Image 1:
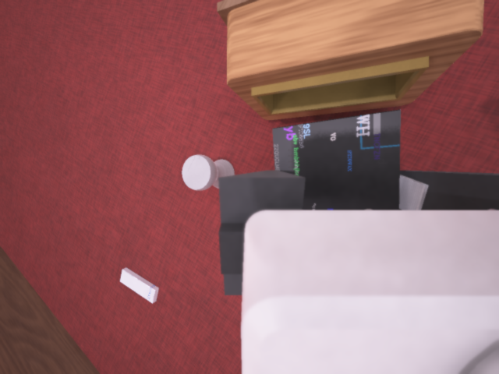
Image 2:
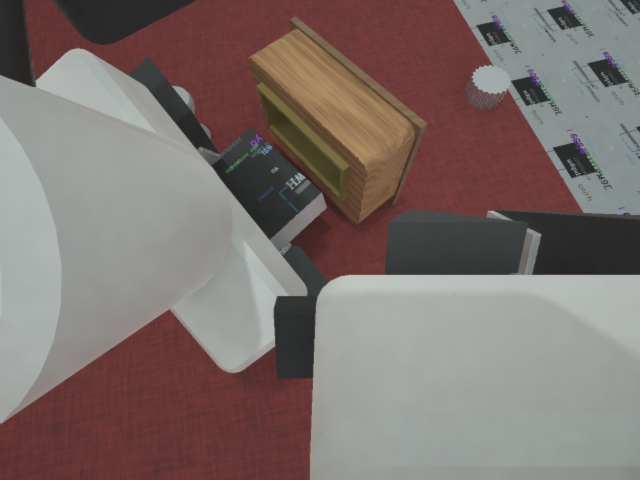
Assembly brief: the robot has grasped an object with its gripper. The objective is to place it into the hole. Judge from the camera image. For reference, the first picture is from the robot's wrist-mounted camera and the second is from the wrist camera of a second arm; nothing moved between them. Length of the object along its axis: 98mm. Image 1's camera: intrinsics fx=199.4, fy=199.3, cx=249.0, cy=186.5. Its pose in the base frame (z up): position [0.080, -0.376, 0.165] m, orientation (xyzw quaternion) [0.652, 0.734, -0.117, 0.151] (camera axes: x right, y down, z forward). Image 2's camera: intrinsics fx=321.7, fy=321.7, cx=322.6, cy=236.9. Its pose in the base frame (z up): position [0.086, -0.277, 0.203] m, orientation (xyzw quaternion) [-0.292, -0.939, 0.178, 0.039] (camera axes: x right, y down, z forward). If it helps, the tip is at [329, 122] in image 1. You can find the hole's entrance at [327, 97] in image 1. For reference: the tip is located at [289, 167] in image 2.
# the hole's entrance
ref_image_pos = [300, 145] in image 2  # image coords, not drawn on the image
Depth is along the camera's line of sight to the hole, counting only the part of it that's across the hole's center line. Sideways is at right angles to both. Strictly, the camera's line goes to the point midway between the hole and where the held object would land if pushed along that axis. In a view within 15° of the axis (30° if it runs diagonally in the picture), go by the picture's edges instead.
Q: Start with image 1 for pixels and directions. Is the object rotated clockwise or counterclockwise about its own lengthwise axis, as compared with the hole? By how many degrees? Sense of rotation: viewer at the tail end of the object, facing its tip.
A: Counterclockwise, 2°
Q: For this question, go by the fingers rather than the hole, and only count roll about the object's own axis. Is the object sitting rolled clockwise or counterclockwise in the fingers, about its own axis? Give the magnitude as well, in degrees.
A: Counterclockwise, 24°
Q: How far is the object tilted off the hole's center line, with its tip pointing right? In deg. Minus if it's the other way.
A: -3
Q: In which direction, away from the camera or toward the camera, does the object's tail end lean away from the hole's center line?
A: Away
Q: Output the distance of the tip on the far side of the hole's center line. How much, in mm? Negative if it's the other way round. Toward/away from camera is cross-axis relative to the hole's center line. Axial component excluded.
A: 10
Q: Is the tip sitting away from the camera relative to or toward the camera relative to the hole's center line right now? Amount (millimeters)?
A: Away, 10 mm
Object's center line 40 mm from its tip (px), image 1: [331, 191]
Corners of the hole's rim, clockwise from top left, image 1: [258, 97], [415, 72], [395, 98], [272, 113]
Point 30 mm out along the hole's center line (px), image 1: [326, 154]
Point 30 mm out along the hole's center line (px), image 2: [257, 175]
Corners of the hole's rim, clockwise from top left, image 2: [260, 93], [339, 170], [338, 196], [269, 126]
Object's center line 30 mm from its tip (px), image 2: [251, 201]
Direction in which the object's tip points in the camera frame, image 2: [0.72, -0.68, 0.11]
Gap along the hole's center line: 11 mm
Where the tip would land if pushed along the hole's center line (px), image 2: [303, 157]
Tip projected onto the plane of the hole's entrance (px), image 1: [330, 104]
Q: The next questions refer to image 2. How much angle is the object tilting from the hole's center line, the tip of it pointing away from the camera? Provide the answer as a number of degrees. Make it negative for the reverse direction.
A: -4
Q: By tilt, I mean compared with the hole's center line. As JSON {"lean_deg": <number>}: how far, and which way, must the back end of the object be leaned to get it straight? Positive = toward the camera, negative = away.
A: {"lean_deg": 4}
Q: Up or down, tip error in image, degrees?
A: Up 6°
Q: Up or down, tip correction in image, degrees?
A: Down 6°
